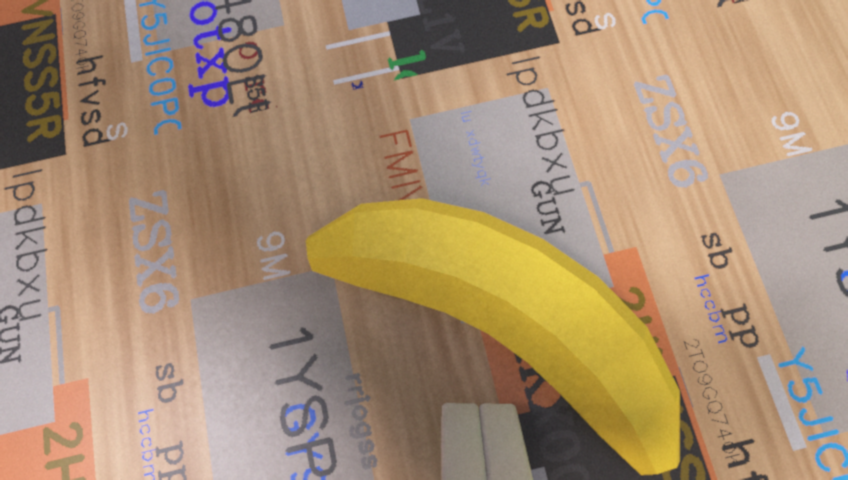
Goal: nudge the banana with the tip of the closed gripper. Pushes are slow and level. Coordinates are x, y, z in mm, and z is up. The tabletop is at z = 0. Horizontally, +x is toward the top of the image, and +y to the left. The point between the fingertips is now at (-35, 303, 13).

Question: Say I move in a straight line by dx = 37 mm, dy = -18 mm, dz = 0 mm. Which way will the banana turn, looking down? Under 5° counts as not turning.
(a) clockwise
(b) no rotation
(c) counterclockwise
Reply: c
